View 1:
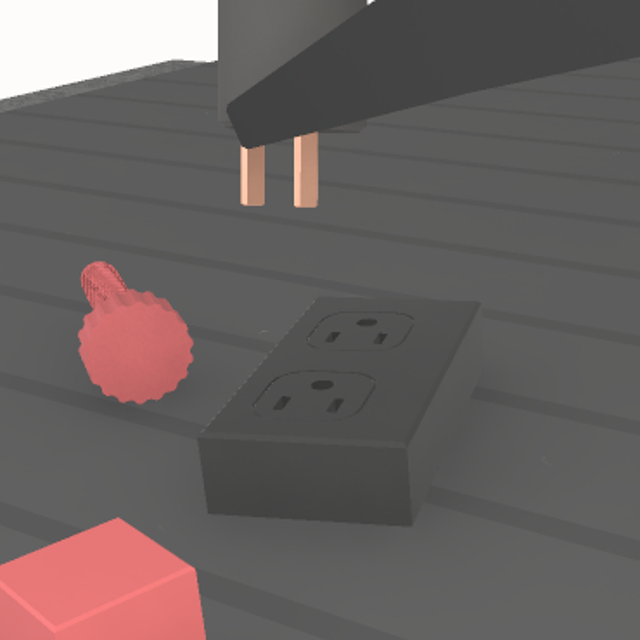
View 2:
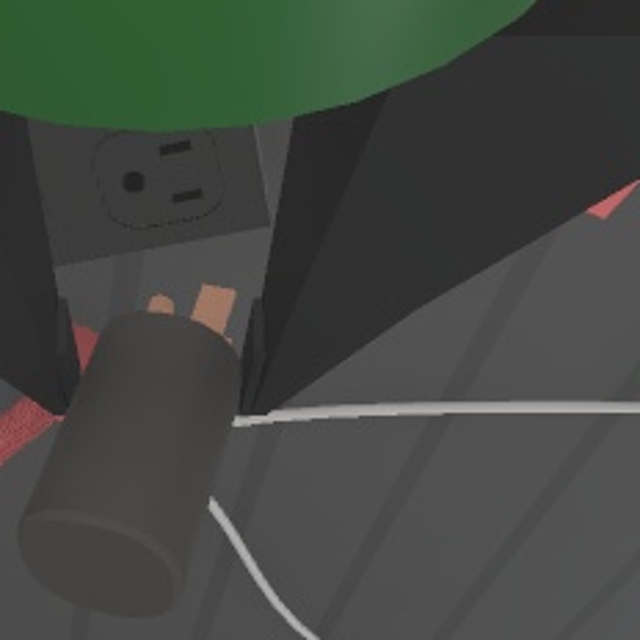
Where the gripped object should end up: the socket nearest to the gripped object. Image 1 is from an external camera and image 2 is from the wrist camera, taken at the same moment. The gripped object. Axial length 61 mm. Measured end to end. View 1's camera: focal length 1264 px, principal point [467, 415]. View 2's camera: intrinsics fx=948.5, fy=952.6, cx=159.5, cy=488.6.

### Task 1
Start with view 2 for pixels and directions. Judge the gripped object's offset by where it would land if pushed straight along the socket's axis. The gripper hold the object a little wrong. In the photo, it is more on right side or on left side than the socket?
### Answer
Right side
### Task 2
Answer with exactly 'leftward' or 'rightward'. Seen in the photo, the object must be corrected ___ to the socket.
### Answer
leftward
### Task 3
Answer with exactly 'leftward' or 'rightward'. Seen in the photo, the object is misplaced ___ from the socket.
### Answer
rightward
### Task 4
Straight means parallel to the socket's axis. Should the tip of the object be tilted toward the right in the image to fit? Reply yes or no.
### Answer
no
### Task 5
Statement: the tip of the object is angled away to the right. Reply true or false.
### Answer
true
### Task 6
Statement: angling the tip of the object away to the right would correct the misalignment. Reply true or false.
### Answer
false
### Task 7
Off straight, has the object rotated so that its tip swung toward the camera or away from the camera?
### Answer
Toward the camera
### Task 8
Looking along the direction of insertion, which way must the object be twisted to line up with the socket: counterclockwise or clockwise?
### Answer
counterclockwise
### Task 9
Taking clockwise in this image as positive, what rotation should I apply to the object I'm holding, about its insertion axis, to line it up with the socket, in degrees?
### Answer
-13.4°
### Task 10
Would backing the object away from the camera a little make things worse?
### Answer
No
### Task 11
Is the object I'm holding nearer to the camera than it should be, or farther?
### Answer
It's nearer than it should be.
